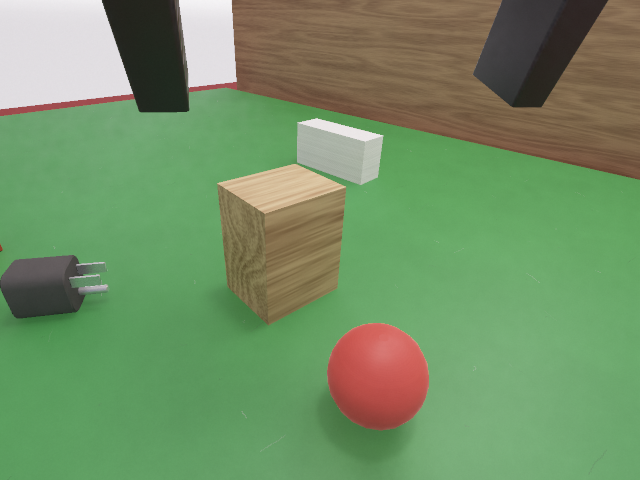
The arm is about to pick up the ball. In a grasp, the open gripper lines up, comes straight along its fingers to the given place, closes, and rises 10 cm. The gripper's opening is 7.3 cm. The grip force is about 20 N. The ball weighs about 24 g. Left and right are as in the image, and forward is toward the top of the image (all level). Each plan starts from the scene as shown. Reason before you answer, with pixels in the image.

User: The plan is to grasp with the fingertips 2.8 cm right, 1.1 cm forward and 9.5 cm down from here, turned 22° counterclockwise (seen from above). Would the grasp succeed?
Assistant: Open fingertips: (327, 398) and (458, 313)
Their height above the table: 4.3 cm
Way in: clear.
Between the pads: nothing. They close 0.2 cm short of it.
Answer: No

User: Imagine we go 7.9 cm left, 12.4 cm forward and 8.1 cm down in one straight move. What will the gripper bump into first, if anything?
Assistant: Path of the gripper's tip: (355, 89) to (198, 187)
Height above the table: 13.8 cm to 5.8 cm
After 13.6 cm, a finger hits the wooden block at (282, 185).
Answer: The wooden block

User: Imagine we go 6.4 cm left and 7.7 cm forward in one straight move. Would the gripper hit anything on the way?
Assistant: Path of the gripper's tip: (355, 89) to (180, 48)
Height above the table: 13.8 cm to 13.8 cm
Nothing is in the way.
Answer: No.
